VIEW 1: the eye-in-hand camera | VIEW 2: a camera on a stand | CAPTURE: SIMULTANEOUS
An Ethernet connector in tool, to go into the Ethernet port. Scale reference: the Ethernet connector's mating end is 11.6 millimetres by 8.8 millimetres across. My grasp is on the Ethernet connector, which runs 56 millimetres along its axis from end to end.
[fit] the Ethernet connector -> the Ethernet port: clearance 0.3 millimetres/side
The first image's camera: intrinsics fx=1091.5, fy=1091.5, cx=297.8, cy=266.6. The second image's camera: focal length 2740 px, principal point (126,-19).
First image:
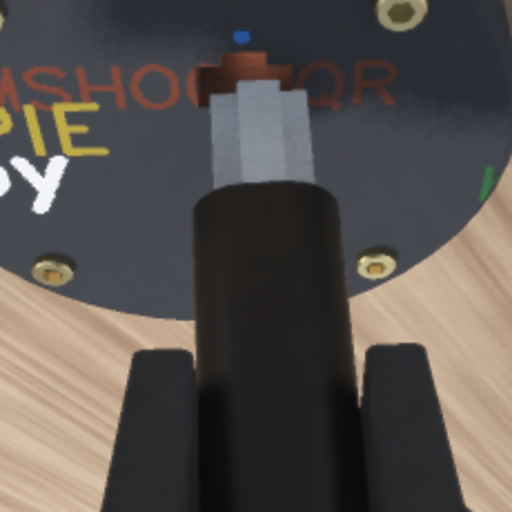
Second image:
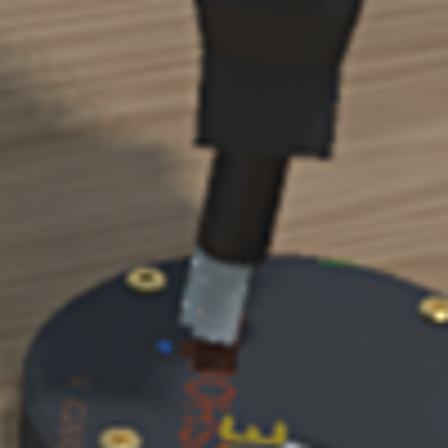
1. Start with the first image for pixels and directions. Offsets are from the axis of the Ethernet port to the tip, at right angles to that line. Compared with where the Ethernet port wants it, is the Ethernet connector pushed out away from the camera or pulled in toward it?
Pulled in
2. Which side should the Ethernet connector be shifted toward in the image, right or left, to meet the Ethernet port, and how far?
Left, 1.8 mm
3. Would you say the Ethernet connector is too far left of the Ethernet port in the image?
No
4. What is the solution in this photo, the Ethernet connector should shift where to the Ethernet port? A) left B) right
A
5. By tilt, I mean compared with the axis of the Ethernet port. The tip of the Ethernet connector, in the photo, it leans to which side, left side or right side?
left
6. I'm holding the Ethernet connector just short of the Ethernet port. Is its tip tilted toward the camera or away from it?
Toward the camera.
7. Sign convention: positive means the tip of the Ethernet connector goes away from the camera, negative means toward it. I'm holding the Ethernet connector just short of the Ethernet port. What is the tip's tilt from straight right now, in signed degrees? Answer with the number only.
-6
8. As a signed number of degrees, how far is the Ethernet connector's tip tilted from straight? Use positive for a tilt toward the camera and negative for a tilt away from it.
+6°
